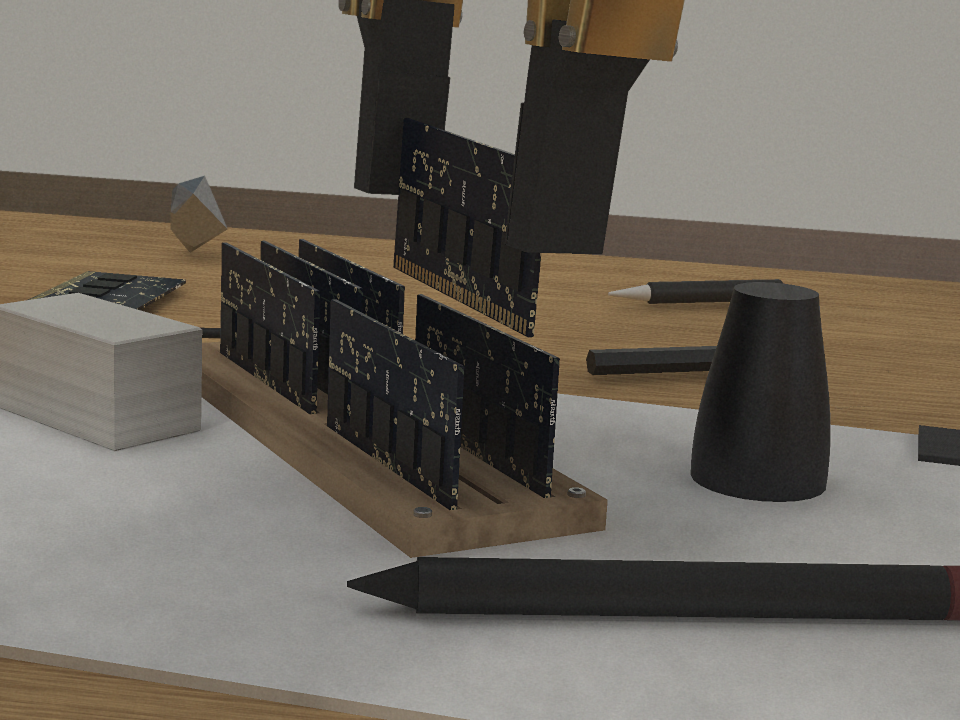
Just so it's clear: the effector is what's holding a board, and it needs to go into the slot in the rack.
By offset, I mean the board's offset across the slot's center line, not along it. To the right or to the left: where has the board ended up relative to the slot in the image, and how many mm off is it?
To the right, 4.6 mm
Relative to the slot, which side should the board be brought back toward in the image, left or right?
Left
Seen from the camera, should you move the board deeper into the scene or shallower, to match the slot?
Shallower
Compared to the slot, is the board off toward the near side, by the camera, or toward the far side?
Toward the far side, 2.0 mm.
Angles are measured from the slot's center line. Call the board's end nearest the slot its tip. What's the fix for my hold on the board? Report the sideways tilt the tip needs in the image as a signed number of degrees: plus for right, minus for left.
2°
